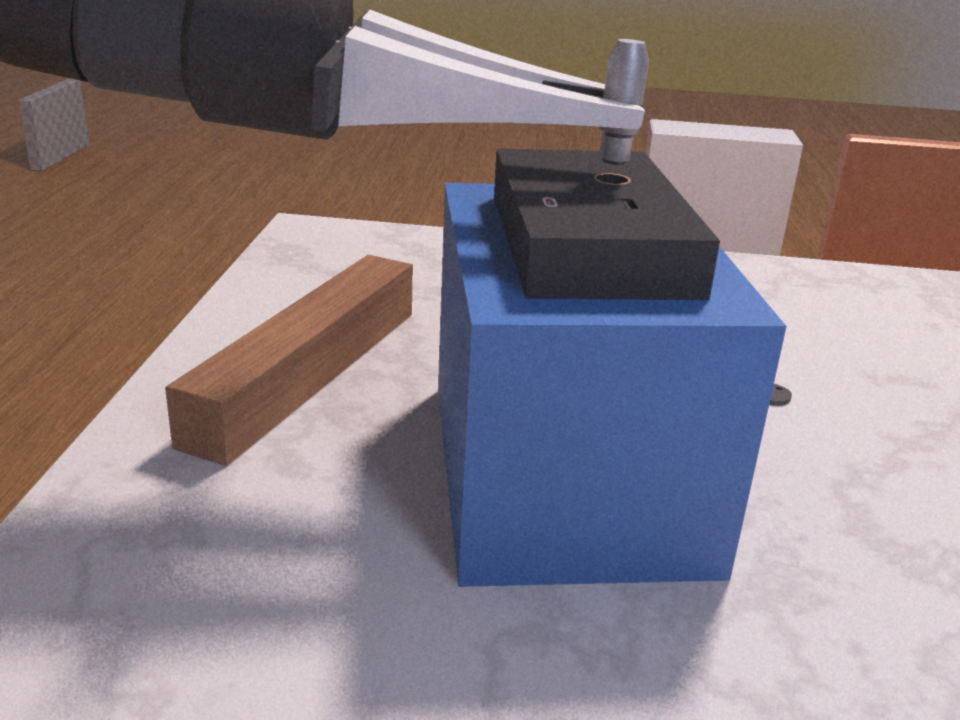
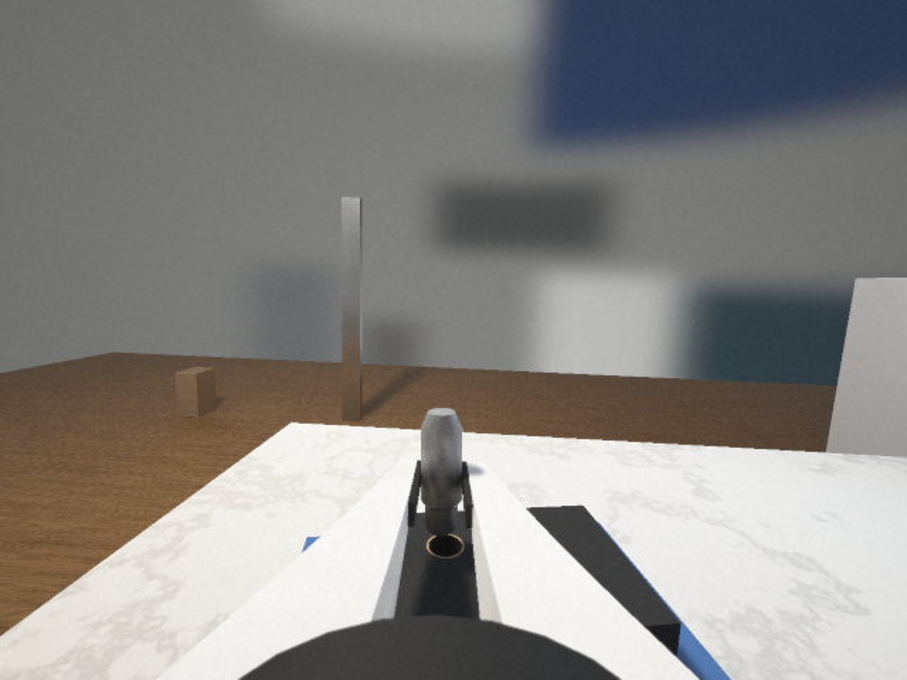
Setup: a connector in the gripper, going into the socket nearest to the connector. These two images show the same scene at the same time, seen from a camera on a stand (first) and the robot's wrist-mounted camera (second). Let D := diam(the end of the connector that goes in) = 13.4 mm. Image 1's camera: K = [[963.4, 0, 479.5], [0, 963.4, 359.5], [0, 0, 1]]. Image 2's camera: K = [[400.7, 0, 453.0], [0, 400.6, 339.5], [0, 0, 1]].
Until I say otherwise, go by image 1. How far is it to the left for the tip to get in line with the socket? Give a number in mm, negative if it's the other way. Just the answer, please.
-0.3

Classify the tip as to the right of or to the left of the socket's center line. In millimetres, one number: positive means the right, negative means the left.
-0.3

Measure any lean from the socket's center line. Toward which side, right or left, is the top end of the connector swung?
right

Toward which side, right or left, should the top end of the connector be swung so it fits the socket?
left

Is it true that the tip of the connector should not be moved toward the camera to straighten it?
Yes

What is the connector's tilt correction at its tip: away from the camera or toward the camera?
The tip needs 2° away from the camera.

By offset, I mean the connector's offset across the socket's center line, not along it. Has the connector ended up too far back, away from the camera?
Yes

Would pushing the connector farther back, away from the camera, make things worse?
Yes

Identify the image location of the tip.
[613, 162]

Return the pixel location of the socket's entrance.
[612, 178]

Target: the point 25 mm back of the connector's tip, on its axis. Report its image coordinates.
[622, 104]

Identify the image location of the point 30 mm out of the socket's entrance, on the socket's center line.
[620, 110]

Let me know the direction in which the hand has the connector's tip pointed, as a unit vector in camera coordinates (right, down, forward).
[-0.08, 0.89, 0.44]

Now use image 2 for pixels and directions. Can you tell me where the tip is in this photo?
[441, 530]

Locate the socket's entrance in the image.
[445, 545]

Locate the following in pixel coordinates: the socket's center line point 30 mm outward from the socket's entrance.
[447, 478]

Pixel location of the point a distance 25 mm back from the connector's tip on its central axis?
[441, 472]

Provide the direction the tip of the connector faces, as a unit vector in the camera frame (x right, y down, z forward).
[0.00, 0.99, 0.11]

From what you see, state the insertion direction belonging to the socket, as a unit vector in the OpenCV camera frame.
[-0.03, 0.99, 0.14]

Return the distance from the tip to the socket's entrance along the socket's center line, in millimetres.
7.0 mm

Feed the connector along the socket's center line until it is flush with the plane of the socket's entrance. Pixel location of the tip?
[440, 545]

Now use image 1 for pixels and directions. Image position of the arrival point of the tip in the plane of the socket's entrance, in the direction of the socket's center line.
[611, 177]

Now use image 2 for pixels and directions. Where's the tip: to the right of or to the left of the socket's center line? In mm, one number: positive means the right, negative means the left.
-1.9
